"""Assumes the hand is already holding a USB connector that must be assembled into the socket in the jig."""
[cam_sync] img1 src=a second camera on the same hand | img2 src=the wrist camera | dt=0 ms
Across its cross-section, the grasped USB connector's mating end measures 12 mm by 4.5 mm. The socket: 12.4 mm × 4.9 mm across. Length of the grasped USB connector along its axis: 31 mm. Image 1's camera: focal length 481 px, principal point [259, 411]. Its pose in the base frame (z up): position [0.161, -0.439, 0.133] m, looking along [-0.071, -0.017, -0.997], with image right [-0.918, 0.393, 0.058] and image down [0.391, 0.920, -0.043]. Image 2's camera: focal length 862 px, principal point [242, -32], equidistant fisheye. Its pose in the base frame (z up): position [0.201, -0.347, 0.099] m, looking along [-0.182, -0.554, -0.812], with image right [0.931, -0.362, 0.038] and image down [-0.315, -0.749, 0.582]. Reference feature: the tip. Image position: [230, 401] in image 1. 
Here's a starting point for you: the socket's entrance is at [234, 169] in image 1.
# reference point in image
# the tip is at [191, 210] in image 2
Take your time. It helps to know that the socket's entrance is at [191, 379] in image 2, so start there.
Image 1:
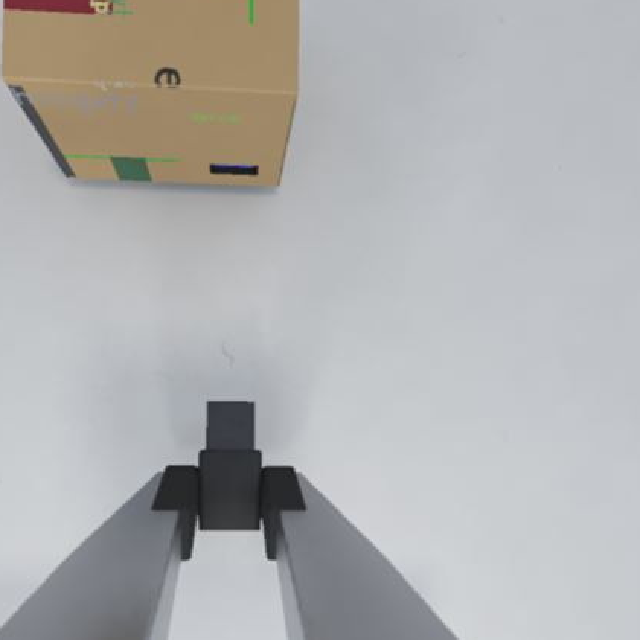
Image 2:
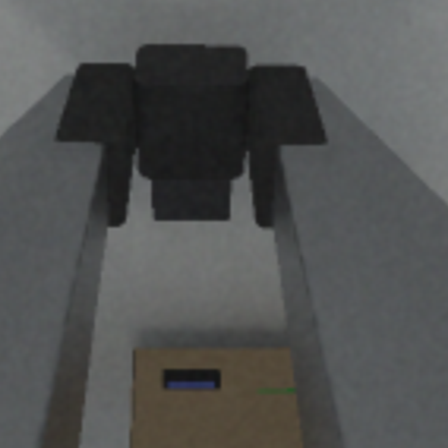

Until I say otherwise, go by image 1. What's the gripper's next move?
It's lined up and straight, so guide it straight in.

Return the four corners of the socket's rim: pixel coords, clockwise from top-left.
[209, 163], [258, 165], [257, 175], [210, 173]

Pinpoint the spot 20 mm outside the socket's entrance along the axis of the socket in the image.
[233, 246]

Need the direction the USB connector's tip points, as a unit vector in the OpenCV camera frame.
[0.01, -1.00, 0.05]

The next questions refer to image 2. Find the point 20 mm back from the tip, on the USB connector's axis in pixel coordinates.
[191, 123]

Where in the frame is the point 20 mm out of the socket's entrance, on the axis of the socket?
[191, 333]

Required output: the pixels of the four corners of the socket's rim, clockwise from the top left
[162, 369], [220, 369], [221, 389], [161, 389]

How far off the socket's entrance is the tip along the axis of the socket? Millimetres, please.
59 mm

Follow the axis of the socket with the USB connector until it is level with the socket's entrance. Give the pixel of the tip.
[191, 380]

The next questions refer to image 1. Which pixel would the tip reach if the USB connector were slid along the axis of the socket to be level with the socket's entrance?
[234, 169]
